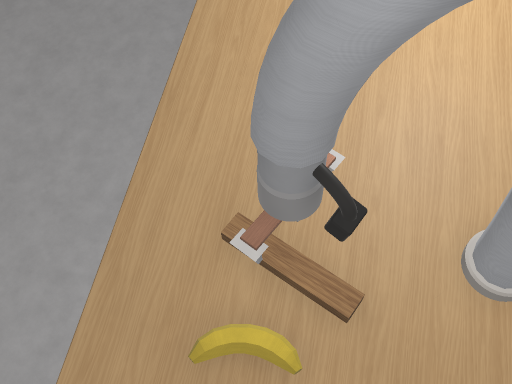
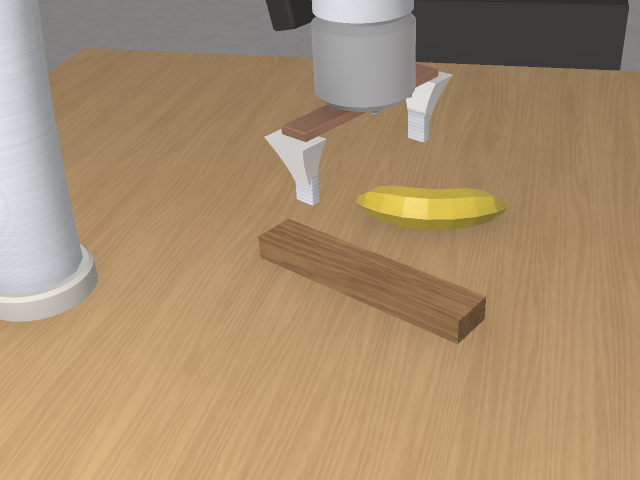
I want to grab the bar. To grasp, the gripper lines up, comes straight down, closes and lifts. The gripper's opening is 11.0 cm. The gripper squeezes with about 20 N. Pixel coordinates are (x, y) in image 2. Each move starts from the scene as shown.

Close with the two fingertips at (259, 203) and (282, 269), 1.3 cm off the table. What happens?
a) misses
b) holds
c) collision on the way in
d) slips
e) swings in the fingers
d

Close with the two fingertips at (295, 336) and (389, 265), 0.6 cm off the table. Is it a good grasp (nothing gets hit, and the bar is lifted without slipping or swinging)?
Yes

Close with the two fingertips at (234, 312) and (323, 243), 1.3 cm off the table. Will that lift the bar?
No

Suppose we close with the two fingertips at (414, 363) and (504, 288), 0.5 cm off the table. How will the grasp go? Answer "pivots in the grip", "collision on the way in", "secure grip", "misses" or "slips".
secure grip

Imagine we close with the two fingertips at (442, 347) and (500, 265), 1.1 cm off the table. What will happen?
It's held firmly, and lifts cleanly.

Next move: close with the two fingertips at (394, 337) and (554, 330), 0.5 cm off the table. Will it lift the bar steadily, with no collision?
No.

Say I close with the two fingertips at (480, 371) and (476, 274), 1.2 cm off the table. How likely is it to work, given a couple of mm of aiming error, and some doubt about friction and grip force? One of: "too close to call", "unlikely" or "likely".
unlikely

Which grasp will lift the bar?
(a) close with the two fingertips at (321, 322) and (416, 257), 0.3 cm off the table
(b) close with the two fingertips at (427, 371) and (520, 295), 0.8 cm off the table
(a)

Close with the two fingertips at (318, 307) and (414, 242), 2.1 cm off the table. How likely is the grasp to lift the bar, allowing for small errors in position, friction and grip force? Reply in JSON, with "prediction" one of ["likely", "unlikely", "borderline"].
{"prediction": "borderline"}
